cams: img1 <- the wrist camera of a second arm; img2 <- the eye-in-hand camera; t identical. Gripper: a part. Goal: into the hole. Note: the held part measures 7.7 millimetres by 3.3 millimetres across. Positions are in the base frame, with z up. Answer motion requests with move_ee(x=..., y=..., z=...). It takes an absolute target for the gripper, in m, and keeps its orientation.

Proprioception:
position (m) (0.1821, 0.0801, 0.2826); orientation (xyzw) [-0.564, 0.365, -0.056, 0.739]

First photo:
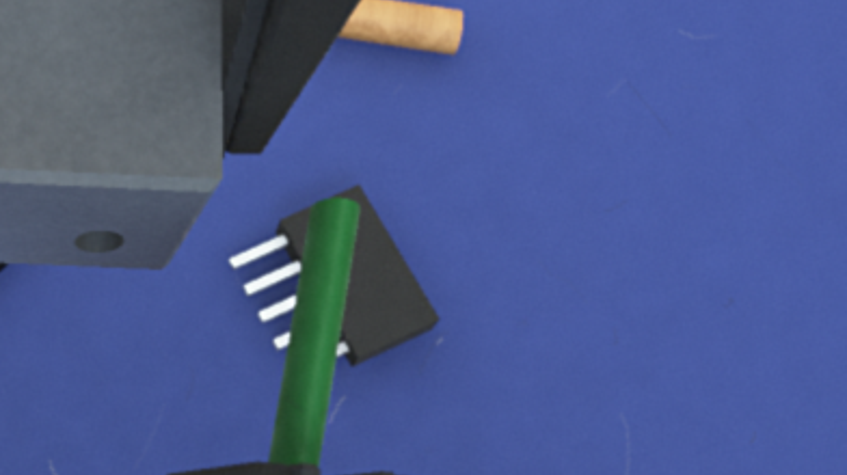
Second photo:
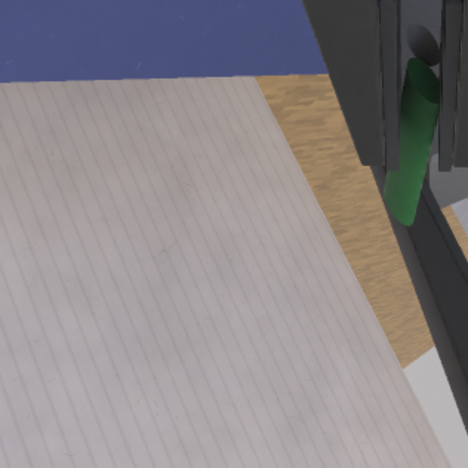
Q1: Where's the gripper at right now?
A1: (0.1821, 0.0801, 0.2826)
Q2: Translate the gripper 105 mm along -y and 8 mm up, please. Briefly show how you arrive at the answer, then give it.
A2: Now at (0.1821, 0.0801, 0.2826)
Move by (0.0000, -0.1050, 0.0080)
x: 0.1821 + 0.0000 = 0.1821
y: 0.0801 - 0.1050 = -0.0249
z: 0.2826 + 0.0080 = 0.2906
Answer: move_ee(x=0.1821, y=-0.0249, z=0.2906)
